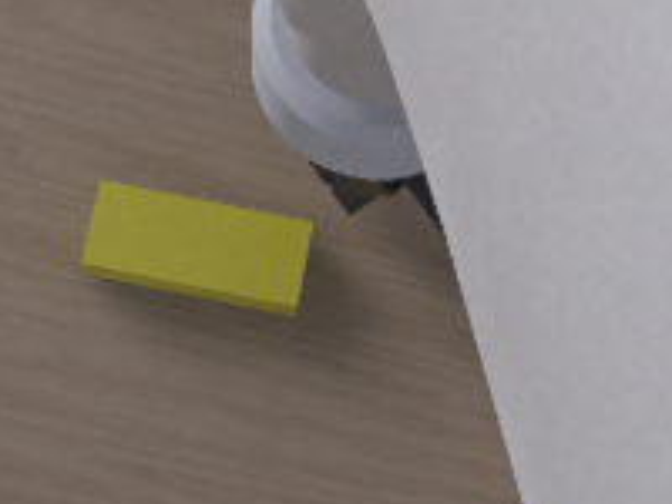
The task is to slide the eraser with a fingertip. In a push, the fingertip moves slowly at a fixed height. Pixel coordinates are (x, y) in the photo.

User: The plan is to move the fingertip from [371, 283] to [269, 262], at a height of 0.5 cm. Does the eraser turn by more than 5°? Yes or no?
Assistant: No
